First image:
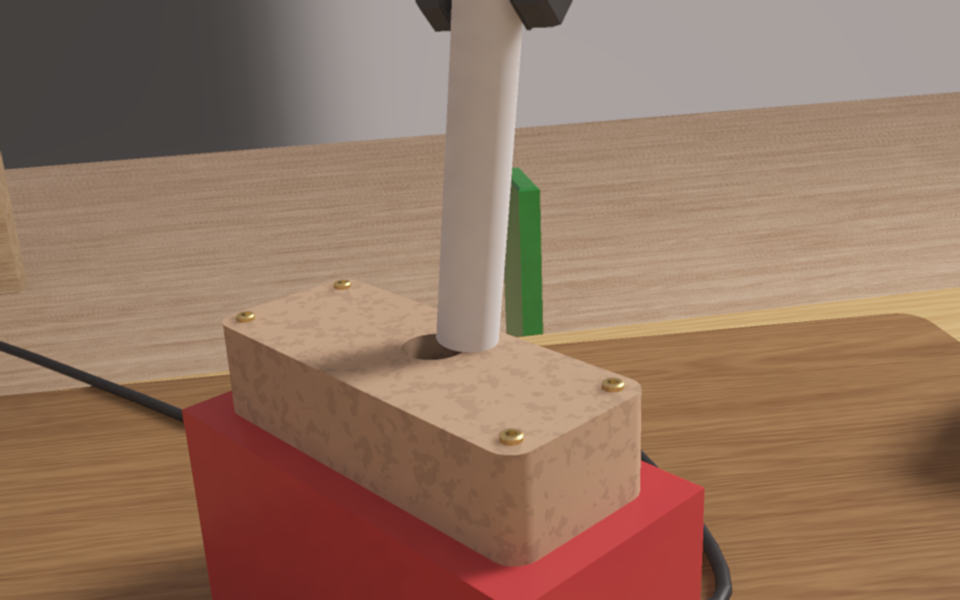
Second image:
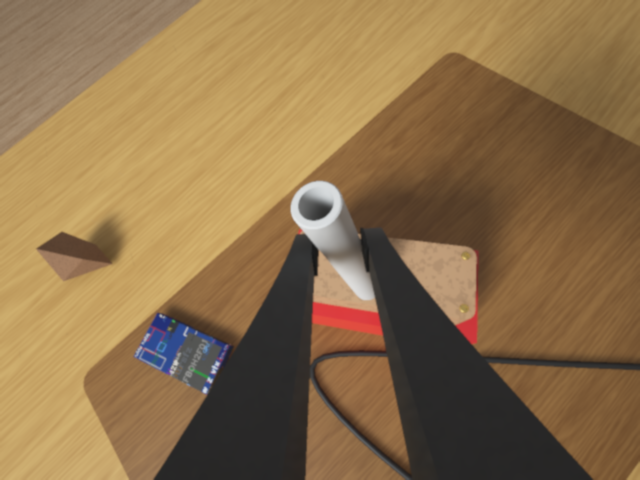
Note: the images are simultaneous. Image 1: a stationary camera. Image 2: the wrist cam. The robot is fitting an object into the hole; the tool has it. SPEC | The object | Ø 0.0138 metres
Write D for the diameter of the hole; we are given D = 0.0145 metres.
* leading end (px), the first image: (467, 337)
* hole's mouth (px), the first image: (434, 346)
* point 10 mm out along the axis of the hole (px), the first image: (431, 303)
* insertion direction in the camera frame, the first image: [0.04, 0.93, 0.36]
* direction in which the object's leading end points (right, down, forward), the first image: [-0.06, 0.91, 0.42]
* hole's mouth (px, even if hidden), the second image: (375, 277)
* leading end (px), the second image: (366, 287)
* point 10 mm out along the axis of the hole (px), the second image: (375, 272)
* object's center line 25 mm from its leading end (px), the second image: (360, 276)
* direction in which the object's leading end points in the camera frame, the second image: [0.26, 0.35, 0.90]
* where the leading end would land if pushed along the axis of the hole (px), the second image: (366, 287)
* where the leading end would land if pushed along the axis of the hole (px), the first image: (467, 341)

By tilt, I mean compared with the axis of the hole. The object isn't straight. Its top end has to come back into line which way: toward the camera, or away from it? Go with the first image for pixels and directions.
away

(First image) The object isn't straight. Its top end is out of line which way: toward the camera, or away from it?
toward

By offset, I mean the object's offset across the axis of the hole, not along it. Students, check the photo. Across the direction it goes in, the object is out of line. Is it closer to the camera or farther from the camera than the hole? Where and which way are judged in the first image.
Farther

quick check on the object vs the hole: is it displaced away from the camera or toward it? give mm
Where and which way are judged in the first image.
away from the camera, 1.5 mm

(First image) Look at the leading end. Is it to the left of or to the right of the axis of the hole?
right

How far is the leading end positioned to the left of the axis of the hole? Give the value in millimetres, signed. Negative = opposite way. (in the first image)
-7.3

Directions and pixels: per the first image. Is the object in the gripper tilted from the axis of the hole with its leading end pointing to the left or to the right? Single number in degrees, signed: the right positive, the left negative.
-6

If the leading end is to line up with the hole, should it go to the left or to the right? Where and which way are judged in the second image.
right
